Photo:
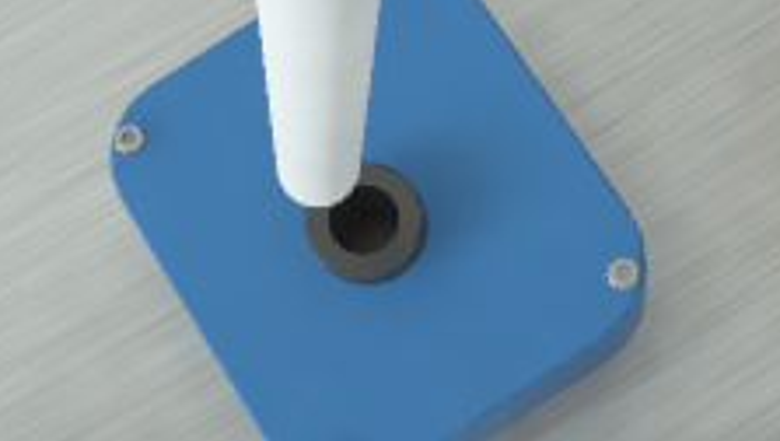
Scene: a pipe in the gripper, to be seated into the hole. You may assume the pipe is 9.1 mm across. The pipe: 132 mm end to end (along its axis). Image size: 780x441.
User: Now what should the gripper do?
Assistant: Swing the pipe's rear end 10° to the left and 3° toward the top of the picture, pivoting on its tip. Move the pipe 1.1 mm toward the top of the picture. Then push it straight in.
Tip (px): [318, 166]
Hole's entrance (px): [363, 219]
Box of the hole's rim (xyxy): [328, 184, 399, 254]
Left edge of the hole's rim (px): [328, 220]
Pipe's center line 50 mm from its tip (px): [318, 62]
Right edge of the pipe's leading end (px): [359, 166]
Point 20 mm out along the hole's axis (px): [339, 187]
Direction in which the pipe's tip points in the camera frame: [0.00, 0.38, 0.92]
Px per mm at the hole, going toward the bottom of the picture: 7.5
